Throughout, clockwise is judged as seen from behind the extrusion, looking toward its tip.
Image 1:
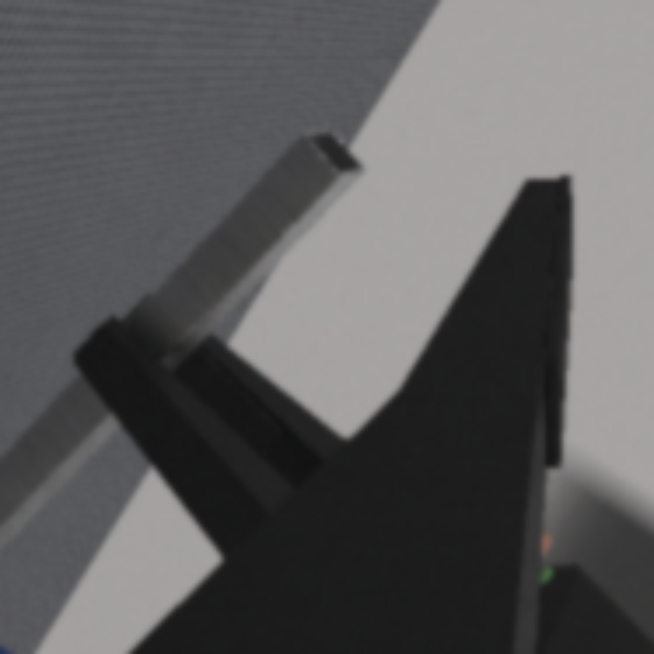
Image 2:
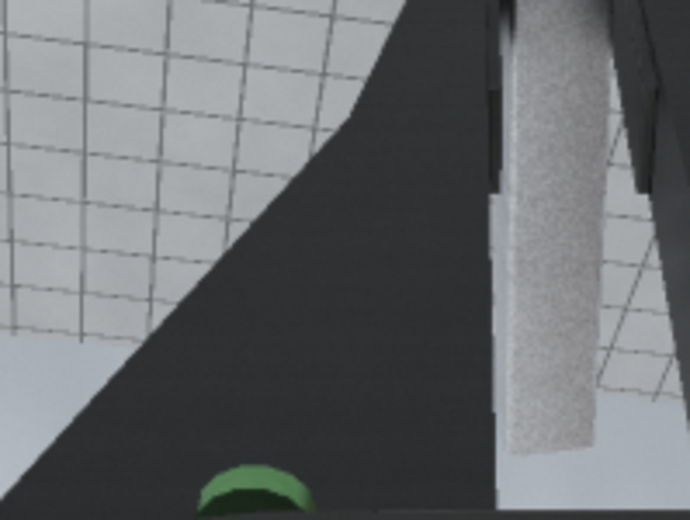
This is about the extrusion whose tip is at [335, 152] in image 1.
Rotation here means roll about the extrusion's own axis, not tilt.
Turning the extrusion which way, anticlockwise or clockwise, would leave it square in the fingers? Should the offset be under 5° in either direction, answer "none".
Clockwise
